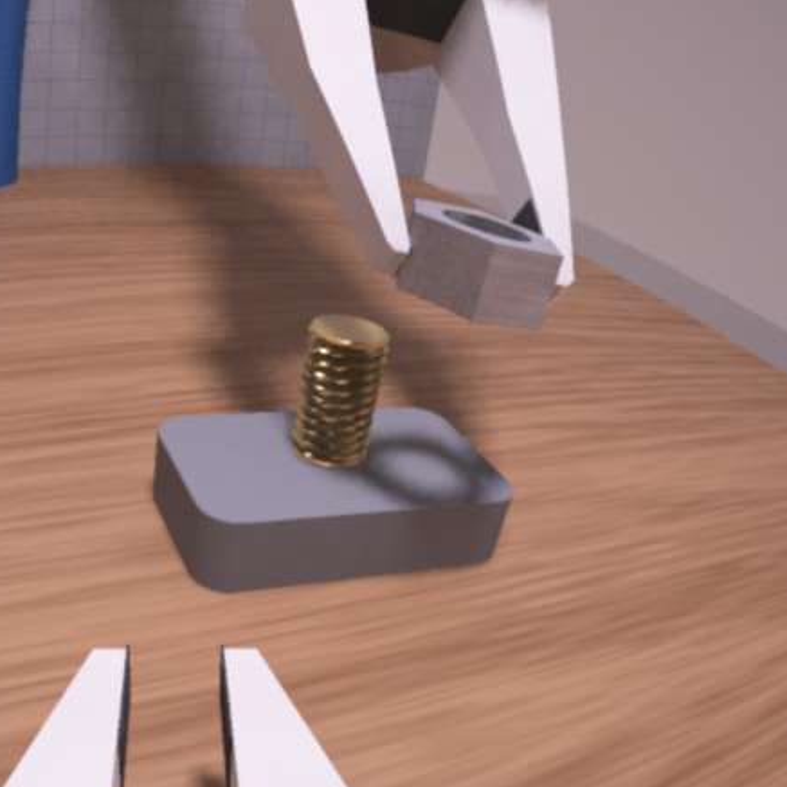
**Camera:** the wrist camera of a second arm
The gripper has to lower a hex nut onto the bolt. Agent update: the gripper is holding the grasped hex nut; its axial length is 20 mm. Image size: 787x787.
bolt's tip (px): (350,328)
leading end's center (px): (466,297)
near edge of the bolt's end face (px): (346,340)
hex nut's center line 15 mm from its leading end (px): (481,244)
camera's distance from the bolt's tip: 25.5 cm
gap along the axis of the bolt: 20.5 mm
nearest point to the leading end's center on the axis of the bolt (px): (362,261)
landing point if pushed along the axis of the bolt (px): (449,366)
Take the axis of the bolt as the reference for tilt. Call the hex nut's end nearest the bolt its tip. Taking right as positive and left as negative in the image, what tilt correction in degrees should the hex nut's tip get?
3°
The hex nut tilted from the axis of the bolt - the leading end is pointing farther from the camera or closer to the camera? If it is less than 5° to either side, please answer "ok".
ok
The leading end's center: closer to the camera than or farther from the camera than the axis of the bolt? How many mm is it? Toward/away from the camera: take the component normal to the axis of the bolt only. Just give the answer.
12.2 mm closer
